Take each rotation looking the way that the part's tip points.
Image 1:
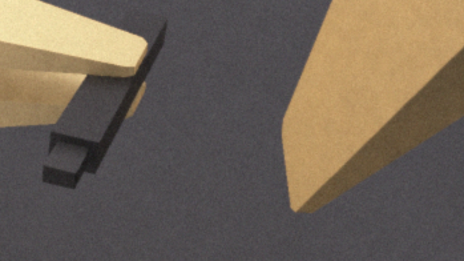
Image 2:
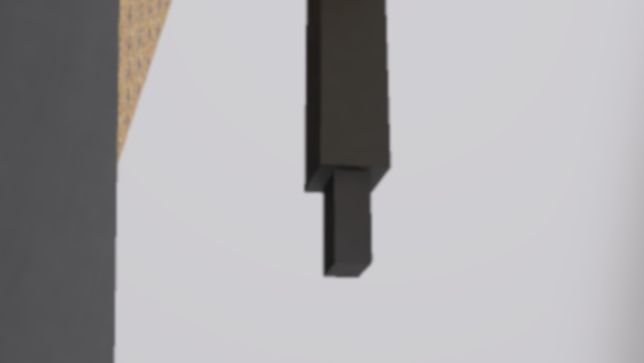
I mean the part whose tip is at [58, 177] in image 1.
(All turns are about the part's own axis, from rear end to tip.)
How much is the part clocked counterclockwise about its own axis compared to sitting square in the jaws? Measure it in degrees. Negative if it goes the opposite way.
5

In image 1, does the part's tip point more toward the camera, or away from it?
Toward
